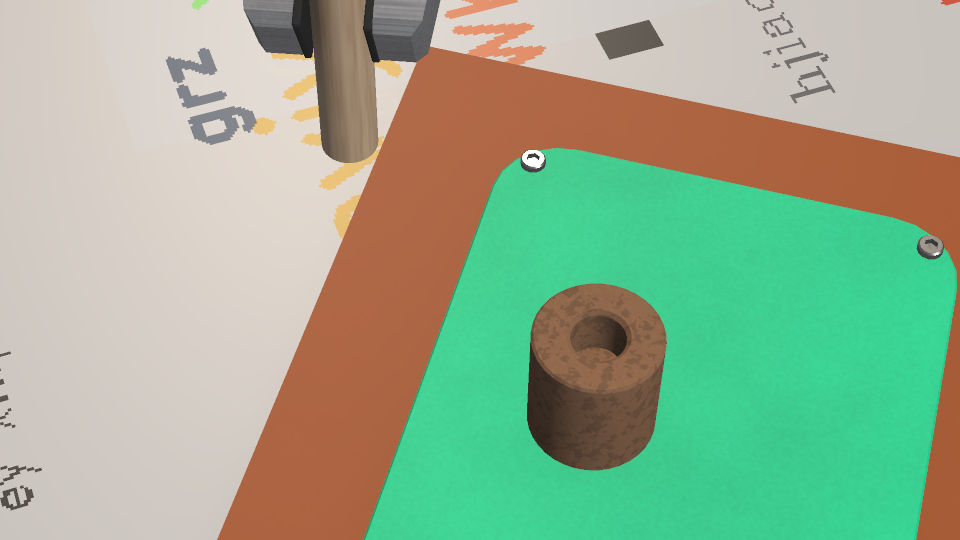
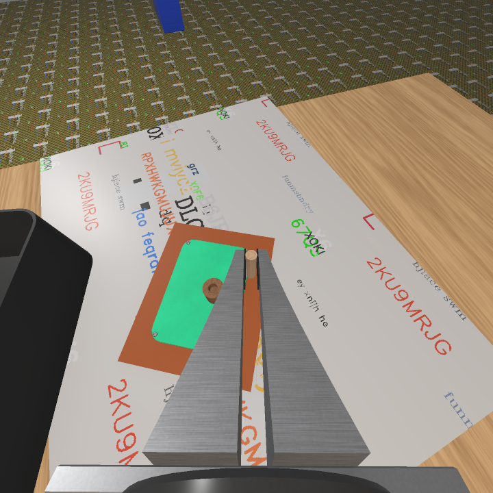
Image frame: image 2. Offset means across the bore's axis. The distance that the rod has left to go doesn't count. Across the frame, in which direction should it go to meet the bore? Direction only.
left
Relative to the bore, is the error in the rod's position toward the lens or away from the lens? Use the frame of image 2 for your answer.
Toward the lens
